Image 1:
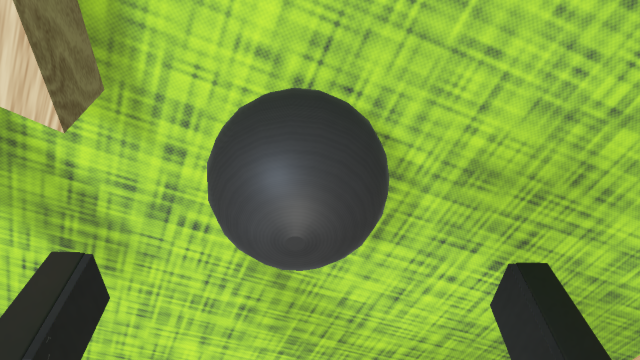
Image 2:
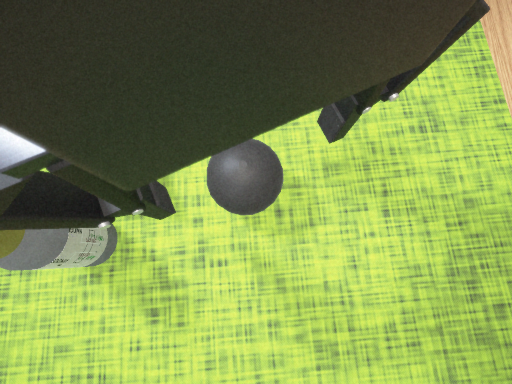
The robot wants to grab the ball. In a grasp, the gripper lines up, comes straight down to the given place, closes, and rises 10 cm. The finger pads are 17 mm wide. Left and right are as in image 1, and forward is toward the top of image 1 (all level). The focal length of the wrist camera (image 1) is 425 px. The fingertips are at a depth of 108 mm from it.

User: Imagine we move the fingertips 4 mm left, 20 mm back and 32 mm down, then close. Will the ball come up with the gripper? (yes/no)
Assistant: no
